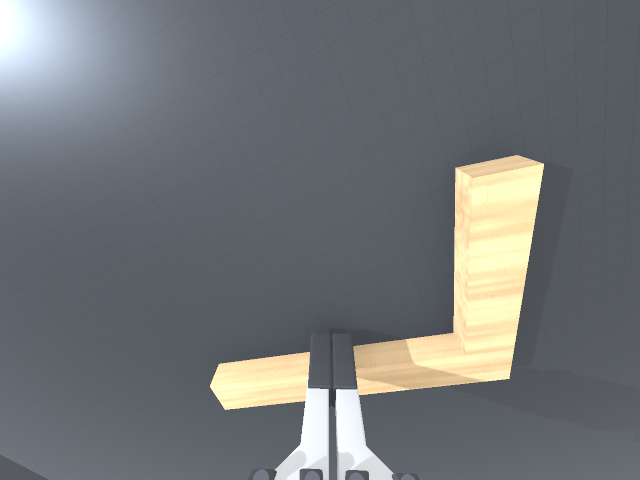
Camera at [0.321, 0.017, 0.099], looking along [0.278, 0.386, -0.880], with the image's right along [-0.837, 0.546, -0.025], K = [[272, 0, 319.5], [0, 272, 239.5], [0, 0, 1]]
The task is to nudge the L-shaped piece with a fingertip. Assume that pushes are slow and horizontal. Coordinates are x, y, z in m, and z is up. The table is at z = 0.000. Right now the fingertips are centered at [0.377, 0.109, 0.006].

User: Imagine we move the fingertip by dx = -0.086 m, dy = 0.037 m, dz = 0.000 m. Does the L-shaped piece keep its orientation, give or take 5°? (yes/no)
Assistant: yes

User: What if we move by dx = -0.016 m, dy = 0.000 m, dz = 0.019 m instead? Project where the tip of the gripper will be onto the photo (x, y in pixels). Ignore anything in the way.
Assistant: [364, 366]

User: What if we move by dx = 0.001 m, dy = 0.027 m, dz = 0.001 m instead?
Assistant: [357, 377]

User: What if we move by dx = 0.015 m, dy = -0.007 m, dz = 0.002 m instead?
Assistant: [298, 349]

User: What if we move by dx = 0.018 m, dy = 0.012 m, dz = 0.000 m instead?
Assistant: [315, 369]
